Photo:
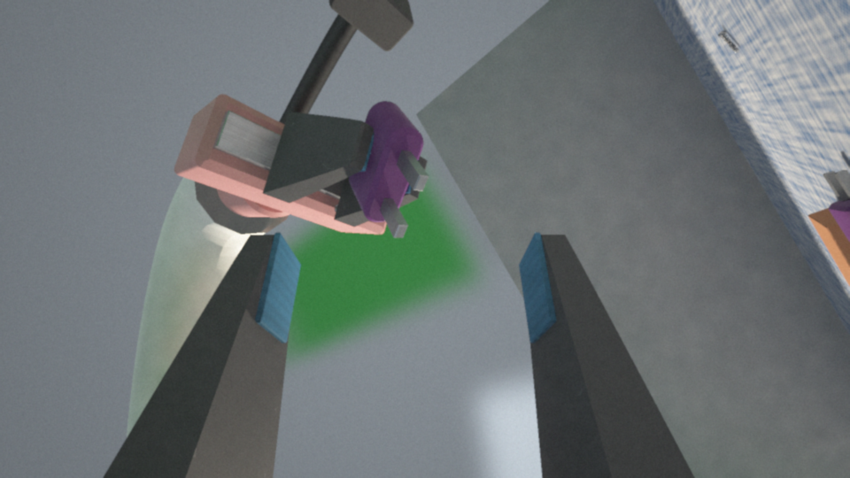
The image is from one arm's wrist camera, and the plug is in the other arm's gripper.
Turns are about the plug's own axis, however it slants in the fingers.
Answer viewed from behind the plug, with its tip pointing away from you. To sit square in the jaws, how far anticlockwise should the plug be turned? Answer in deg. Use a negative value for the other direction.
19.1
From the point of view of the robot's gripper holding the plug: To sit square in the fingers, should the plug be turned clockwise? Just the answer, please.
no
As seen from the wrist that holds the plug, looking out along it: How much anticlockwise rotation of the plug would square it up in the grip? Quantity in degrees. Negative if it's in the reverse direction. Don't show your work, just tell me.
19.1
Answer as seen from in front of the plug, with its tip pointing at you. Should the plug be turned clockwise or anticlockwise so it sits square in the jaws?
clockwise
